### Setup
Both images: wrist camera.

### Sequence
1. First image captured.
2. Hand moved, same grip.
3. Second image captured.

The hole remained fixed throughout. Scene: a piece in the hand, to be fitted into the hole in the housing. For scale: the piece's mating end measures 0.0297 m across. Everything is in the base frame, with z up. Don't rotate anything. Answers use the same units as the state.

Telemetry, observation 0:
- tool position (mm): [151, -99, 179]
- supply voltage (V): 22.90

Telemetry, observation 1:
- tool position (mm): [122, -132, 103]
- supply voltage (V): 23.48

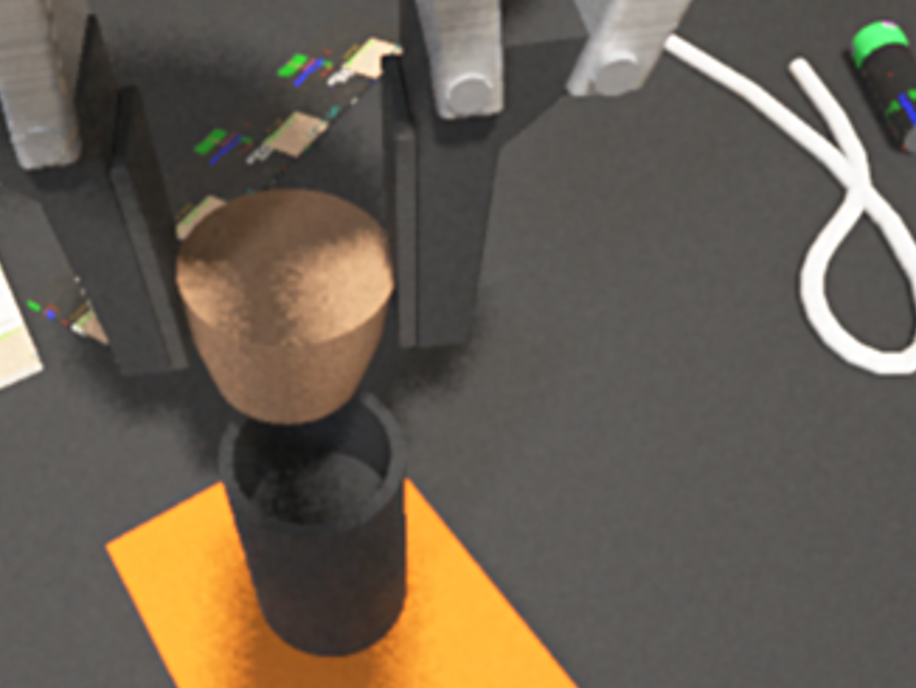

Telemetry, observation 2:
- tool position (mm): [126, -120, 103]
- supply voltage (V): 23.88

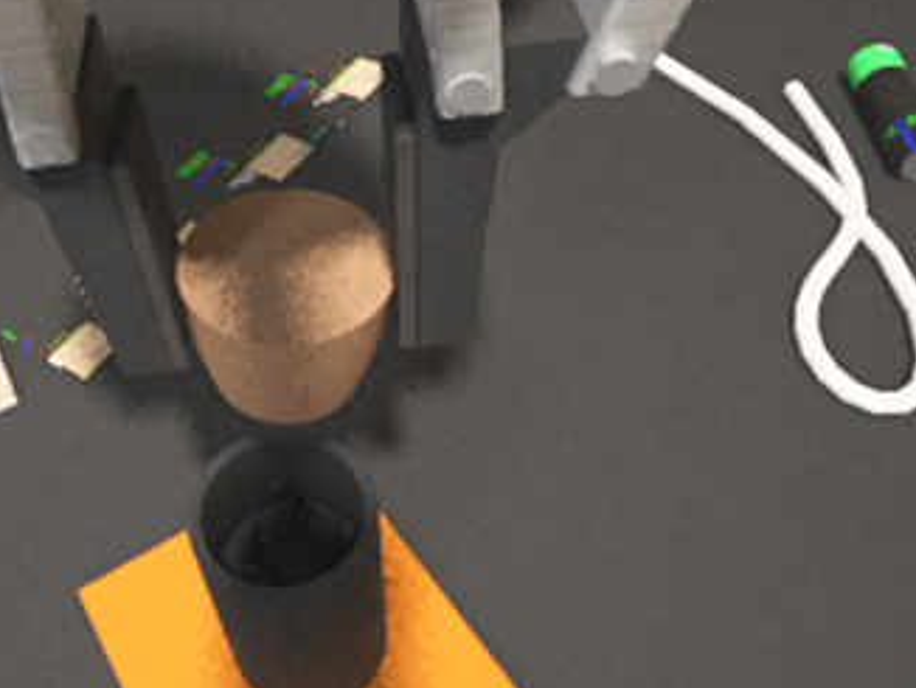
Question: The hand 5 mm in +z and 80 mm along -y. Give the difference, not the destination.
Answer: [0, -80, 5]

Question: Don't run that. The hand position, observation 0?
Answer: [151, -99, 179]
